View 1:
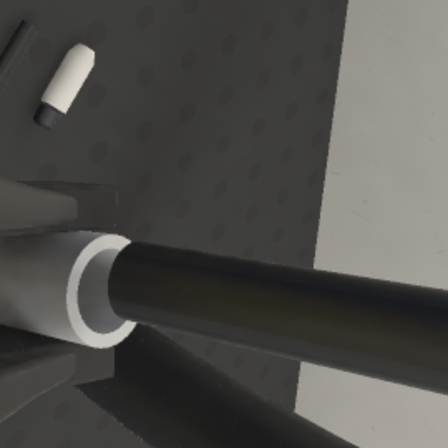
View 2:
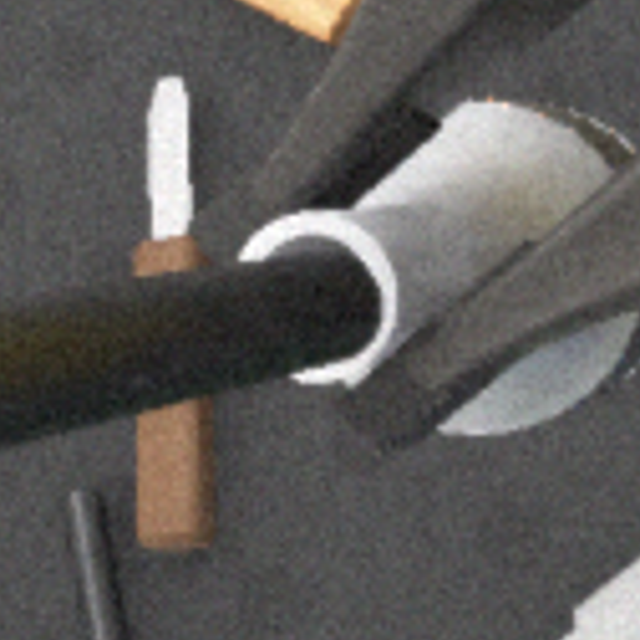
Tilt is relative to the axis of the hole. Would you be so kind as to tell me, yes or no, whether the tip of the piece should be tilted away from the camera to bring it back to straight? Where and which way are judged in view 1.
Yes
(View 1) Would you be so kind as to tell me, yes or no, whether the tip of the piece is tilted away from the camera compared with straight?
No
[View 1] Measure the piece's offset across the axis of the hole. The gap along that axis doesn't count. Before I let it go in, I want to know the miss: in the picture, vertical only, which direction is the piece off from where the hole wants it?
Up
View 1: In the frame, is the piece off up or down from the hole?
up
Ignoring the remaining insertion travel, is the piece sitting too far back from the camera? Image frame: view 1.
No.
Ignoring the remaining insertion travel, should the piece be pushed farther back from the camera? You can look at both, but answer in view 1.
Yes.
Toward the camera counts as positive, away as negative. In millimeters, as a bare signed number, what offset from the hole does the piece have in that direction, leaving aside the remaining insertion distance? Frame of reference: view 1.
2.9
